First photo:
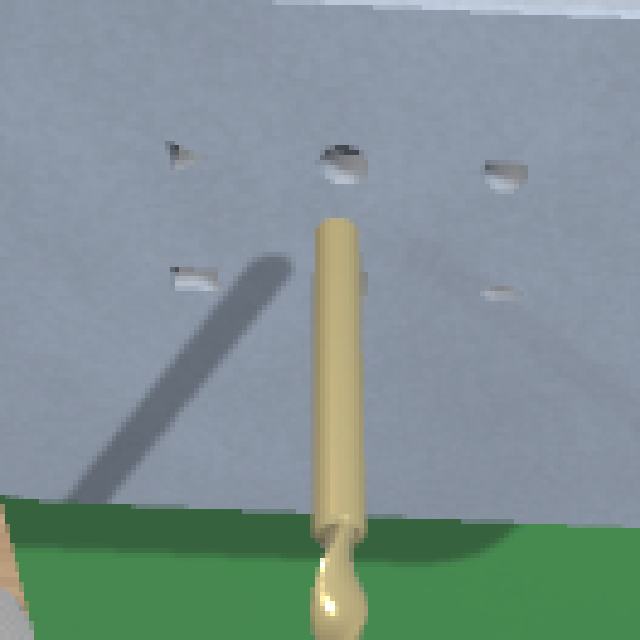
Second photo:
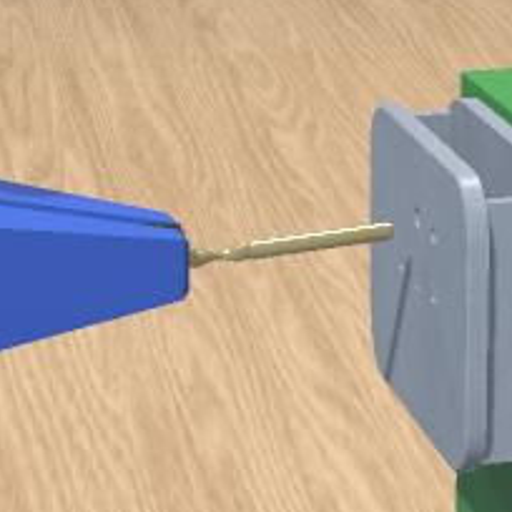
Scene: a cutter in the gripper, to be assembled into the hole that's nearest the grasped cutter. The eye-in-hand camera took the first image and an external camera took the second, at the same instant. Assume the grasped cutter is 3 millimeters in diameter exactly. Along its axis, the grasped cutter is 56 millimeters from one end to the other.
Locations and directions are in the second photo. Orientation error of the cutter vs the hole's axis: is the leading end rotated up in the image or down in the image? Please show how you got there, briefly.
Leading end at (390, 230)
30 mm back along its center line: (222, 254)
If it were straight, that would be at (217, 243)
The difference has a component of 11.3 px down in the image
At about 6.05 px/mm, that's 11.3 / 6.05 = 1.9 mm
Its back end leans asin(1.9 / 30) = 4° that way, so its leading end points up in the image
Answer: up

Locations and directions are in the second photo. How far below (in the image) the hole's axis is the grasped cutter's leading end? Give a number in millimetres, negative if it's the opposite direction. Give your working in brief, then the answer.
Leading end at (390, 230), hole at (417, 217)
Gap along the axis ≈ 4.7 mm
Pushed straight in, it lands at (417, 228)
Its miss has a component of 11.5 px down in the image
Scale that way ≈ 5.97 px/mm
Offset = 11.5 / 5.97 = 1.9 mm
Answer: 1.9

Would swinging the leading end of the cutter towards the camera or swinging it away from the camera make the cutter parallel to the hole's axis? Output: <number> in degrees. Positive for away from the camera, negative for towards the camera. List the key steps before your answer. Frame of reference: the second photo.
If it were straight, the cutter would be seen about 77° from end-on
It's seen about 71° from end-on
Its back end leans 77 - 71 = 6° towards the camera, so its leading end points away from the camera
Answer: -6

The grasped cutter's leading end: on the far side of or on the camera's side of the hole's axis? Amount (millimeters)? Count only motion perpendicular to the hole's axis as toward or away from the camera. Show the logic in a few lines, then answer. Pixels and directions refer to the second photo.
The second photo: leading end at (390, 230), hole at (417, 217)
The first photo: leading end at (336, 231), hole at (343, 165)
Let g be the gap along the axis, d the offset away from the second photo's camera, and s the offset downward in the second photo
s ≈ 1.9 mm
In the second photo it looks 4.7 mm out along the axis: 0.97 g + 0.24 d = 4.7
In the first photo it looks 0.4 mm across the axis (right is positive): -0.9 d + 0.43 s = 0.4
Solving: g = 4.7 mm, d = 0.5 mm
Answer: far side, 0.5 mm
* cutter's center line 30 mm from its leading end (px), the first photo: (339, 606)
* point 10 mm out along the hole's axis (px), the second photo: (360, 221)
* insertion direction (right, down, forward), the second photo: [0.98, -0.10, 0.16]
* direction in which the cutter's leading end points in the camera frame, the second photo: [0.95, -0.18, 0.25]
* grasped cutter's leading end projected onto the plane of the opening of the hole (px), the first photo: (344, 188)

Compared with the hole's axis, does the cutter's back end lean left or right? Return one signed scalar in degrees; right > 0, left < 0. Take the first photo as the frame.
7
